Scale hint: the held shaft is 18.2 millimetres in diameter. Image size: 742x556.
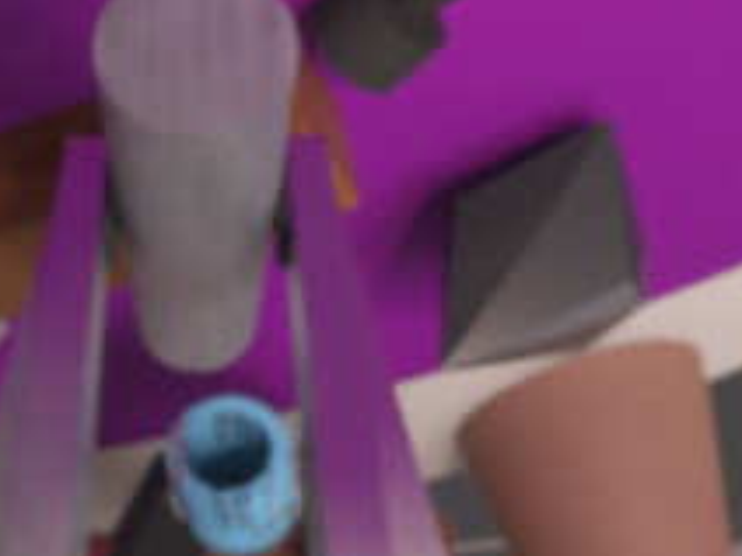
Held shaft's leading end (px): [197, 316]
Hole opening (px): [227, 450]
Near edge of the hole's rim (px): [236, 489]
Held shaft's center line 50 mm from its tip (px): [196, 190]
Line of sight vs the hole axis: 20 degrees
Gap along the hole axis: 67.8 mm
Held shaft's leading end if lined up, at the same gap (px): [196, 306]
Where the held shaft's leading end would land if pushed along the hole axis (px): [228, 458]

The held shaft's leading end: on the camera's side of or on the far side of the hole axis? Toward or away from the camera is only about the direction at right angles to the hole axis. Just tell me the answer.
Camera's side

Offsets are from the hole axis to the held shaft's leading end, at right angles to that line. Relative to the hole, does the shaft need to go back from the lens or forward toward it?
Back from the lens, 1.9 mm.

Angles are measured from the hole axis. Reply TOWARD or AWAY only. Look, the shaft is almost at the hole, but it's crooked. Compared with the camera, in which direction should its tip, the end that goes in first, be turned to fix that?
TOWARD

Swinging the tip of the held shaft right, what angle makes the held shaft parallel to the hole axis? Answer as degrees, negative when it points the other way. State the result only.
3
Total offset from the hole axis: 1.9 mm
